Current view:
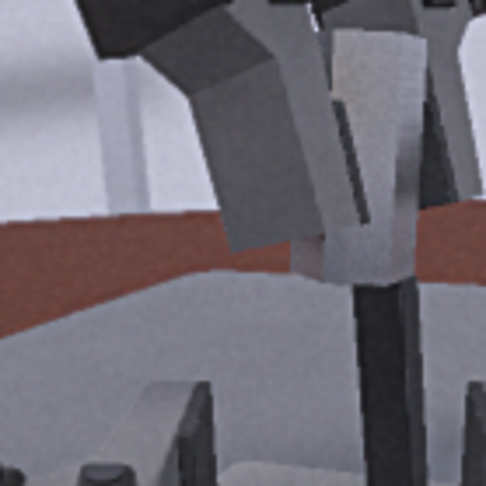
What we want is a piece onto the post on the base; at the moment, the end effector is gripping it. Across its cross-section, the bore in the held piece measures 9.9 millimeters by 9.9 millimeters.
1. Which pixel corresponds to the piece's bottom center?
(351, 274)

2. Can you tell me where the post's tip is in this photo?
(385, 278)

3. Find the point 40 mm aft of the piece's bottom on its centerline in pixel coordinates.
(363, 38)

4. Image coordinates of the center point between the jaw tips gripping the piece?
(363, 222)

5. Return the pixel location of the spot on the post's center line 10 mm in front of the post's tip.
(381, 222)

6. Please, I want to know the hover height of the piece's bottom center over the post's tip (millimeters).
2 mm

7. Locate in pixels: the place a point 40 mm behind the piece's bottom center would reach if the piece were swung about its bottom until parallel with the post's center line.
(333, 38)

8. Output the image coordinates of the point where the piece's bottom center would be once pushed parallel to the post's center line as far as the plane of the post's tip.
(352, 287)

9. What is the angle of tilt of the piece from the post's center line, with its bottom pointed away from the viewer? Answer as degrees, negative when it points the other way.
-2

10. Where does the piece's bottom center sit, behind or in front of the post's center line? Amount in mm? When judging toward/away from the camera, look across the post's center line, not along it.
Hard to tell from this view: probably between 14 mm in front and 2 mm in front. I'd look again from closer, or from another side.

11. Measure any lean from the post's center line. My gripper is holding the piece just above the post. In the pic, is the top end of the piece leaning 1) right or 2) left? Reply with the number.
1

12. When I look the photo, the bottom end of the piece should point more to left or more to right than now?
right

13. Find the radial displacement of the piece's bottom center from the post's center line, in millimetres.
8 mm
